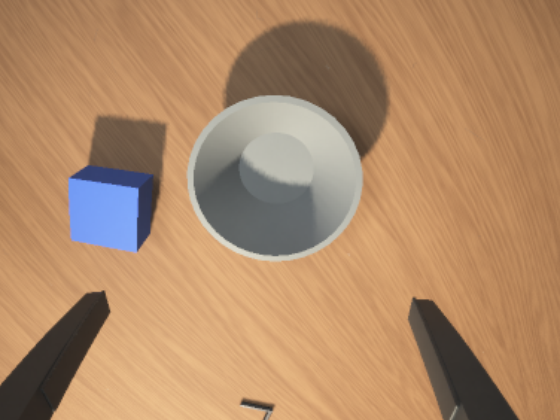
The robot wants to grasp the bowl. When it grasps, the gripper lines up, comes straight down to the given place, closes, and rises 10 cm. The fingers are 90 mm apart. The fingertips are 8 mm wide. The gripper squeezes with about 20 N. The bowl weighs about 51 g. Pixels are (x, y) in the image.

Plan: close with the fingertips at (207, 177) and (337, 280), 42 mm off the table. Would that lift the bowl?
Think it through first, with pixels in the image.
Way in: clear.
Between the pads: nothing. They close 10 mm short of it.
Answer: No
